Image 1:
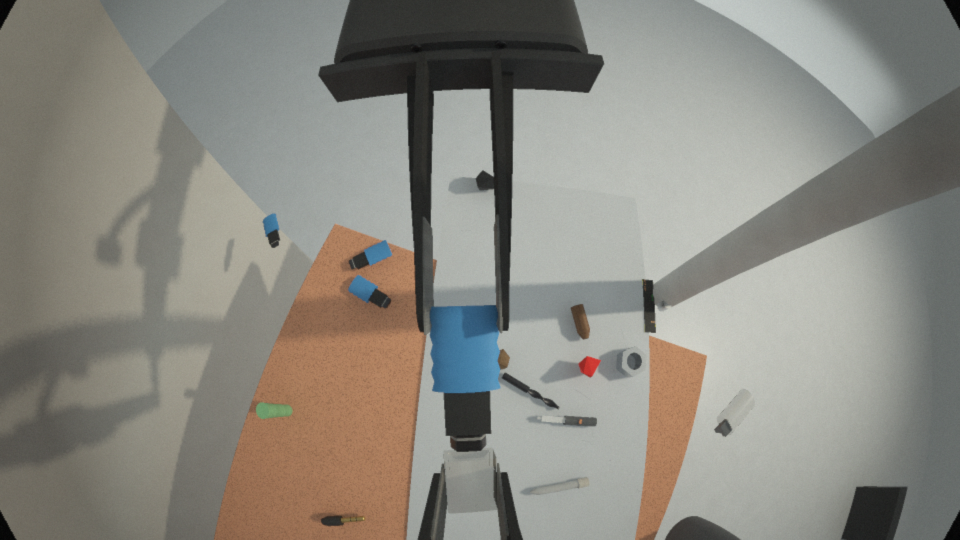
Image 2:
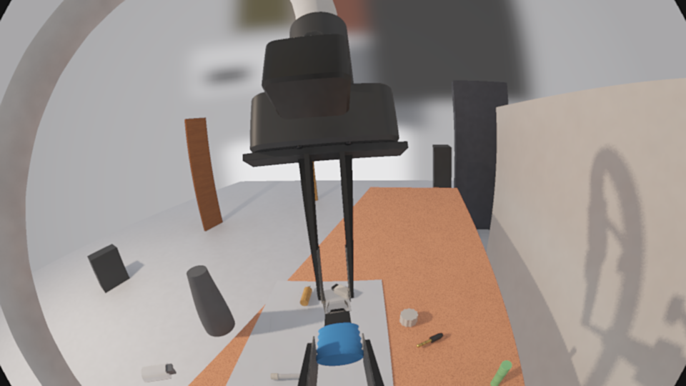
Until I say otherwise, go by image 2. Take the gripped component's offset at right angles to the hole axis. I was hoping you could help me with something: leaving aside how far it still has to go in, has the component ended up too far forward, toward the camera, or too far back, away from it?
back
